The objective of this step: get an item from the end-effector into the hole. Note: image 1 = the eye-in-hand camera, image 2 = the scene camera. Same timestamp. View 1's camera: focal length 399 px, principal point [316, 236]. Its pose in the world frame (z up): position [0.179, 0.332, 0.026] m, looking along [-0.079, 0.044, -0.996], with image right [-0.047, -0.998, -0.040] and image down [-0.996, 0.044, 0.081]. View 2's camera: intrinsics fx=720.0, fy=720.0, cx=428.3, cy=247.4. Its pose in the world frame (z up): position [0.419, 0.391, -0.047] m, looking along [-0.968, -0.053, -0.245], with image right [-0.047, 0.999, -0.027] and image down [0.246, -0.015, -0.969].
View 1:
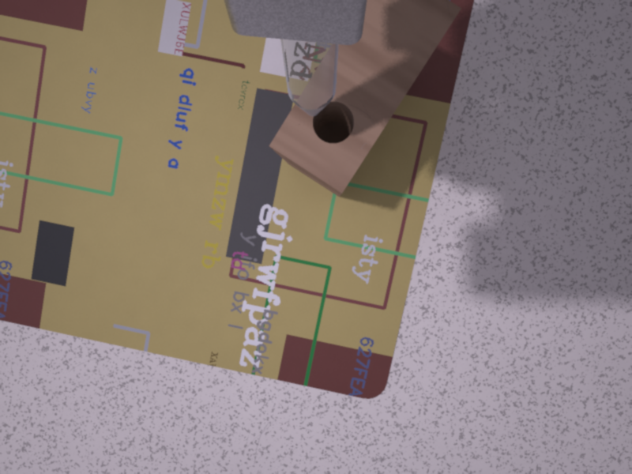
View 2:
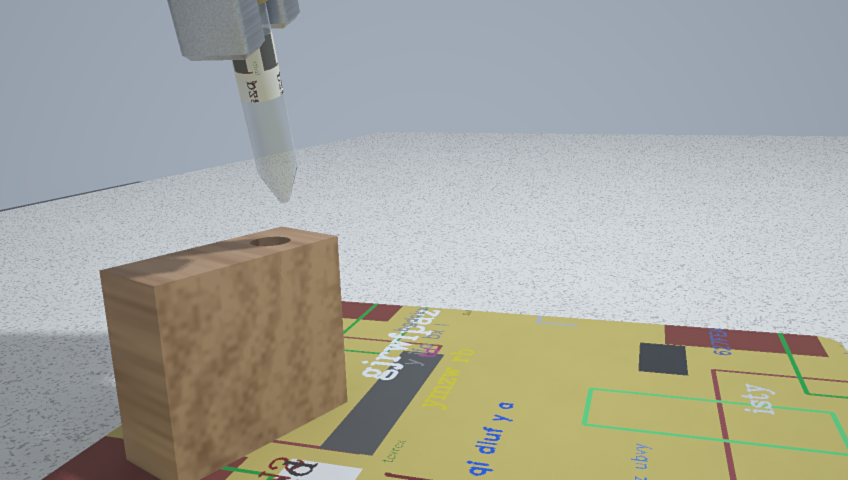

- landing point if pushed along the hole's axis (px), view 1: [314, 121]
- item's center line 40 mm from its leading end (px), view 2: [257, 73]
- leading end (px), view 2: [284, 200]
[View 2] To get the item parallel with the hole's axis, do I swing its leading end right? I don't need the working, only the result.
no
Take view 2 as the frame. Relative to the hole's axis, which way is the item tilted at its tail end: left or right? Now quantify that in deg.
left, 7°
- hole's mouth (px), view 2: [270, 241]
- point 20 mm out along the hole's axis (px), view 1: [333, 106]
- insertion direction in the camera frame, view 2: [0.03, 0.97, 0.24]
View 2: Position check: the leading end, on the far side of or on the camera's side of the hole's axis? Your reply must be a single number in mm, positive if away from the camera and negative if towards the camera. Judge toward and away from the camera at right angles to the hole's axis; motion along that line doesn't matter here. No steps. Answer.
-2.2
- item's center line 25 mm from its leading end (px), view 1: [310, 48]
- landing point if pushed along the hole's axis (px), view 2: [287, 241]
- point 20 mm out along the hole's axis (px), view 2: [265, 177]
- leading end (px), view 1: [312, 111]
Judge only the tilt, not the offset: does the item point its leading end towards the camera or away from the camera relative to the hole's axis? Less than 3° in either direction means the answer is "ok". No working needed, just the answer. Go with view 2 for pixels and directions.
away
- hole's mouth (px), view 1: [333, 122]
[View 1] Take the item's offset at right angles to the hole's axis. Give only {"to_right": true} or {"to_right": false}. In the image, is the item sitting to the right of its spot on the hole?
{"to_right": false}
